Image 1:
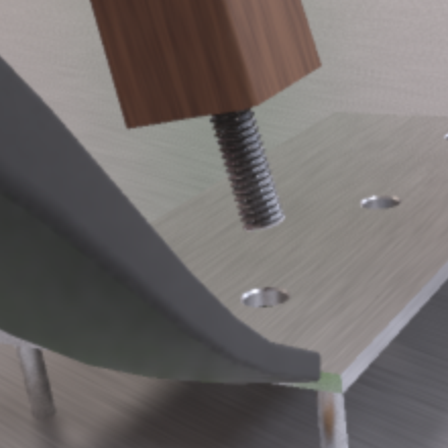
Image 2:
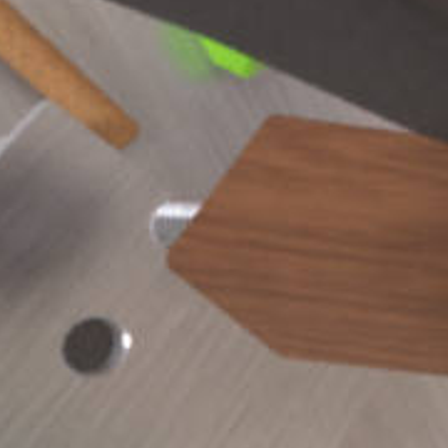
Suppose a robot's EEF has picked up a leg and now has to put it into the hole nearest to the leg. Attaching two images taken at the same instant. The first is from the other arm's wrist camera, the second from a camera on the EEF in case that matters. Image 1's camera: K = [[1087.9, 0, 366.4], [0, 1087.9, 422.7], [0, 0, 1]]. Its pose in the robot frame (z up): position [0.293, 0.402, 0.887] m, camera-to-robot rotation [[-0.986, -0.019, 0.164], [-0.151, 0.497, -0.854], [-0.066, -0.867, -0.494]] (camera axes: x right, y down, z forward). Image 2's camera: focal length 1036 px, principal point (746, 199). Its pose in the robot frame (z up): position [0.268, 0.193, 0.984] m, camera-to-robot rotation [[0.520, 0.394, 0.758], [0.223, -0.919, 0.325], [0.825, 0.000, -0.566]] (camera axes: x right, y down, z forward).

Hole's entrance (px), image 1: (265, 297)
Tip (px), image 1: (264, 223)
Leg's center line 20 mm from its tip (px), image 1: (230, 112)
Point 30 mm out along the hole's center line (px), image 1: (247, 151)
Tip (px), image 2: (173, 224)
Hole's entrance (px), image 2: (95, 346)
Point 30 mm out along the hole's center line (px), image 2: (191, 362)
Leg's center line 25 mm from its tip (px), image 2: (291, 239)
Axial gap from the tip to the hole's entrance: 22.4 mm
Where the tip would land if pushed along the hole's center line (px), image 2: (103, 222)
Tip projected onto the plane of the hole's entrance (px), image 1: (277, 337)

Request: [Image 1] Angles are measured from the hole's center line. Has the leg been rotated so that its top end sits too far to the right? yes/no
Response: no

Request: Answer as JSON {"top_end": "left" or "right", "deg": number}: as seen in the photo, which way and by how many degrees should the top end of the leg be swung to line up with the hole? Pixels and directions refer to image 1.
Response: {"top_end": "right", "deg": 10.0}

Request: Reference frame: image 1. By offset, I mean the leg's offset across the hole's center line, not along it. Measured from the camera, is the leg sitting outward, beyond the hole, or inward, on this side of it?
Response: Inward

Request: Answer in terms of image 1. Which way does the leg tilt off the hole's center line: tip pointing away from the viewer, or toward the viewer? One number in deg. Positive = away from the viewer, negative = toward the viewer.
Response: -3.1

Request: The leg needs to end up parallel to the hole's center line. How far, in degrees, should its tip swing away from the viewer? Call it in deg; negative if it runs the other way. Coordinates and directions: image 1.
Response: 3.1

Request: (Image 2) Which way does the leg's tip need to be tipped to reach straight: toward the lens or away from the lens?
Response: Away from the lens, by 10.1°.

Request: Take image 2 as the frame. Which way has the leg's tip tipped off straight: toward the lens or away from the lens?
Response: Toward the lens, by 10.1°.
